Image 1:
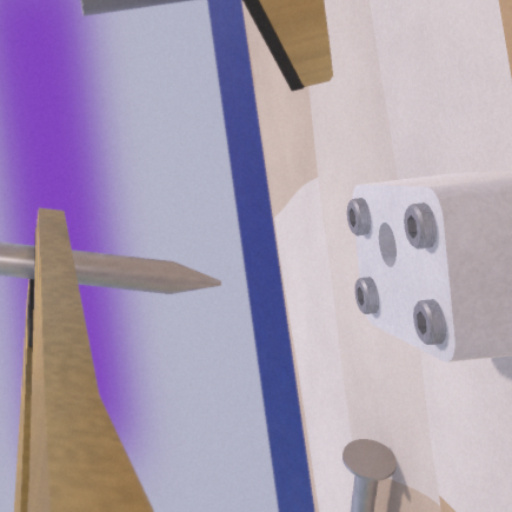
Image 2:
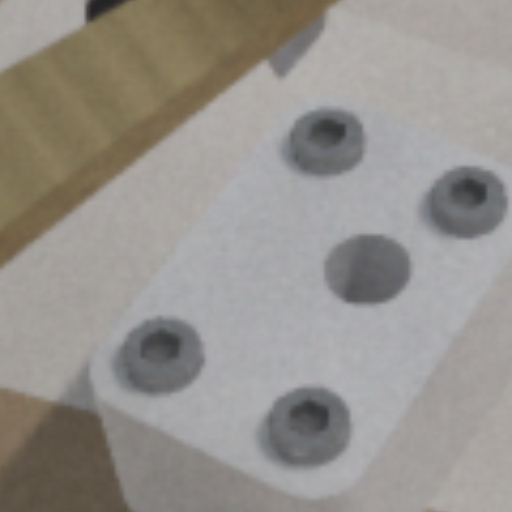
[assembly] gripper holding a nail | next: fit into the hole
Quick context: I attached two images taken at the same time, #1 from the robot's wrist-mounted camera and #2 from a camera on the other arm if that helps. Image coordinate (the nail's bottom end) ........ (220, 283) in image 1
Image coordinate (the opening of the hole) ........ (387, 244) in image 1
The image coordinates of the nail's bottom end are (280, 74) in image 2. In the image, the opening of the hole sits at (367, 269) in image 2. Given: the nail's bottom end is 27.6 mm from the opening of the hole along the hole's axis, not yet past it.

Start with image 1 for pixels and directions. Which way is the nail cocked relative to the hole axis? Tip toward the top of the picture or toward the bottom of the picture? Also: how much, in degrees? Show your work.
Tip at (220, 283)
30 mm back along its center line: (33, 262)
If it were straight, that would be at (33, 304)
The difference has a component of 41.0 px toward the top of the picture
At about 6.25 px/mm, that's 41.0 / 6.25 = 6.6 mm
Its tail end leans asin(6.6 / 30) = 13° that way, so its tip points toward the bottom of the picture
So: Down, 13 degrees
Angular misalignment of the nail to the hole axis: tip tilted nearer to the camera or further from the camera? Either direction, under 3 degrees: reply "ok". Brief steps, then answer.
If it were straight, the nail would be seen about 81° from end-on
It's seen about 74° from end-on
Its tail end leans 81 - 74 = 7° nearer to the camera, so its tip points further from the camera
So: Further
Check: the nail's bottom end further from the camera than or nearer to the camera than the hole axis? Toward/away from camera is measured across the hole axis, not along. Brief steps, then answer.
Image 1: tip at (220, 283), hole at (387, 244)
Image 2: tip at (280, 74), hole at (367, 269)
Let g be the gap along the axis, d the offset away from image 1's camera, and s the offset downward in image 1
s ≈ 3.1 mm
In image 1 it looks 24.6 mm out along the axis: 0.94 g + 0.33 d = 24.6
In image 2 it looks 14.5 mm out along the axis: 0.59 g + 0.71 d + 0.38 s = 14.5
Solving: g = 27.6 mm, d = -4.2 mm
So: Nearer
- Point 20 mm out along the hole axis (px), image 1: (261, 259)
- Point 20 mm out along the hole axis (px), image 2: (351, 111)
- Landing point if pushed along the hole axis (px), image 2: (312, 298)
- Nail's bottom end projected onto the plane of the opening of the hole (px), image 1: (400, 263)
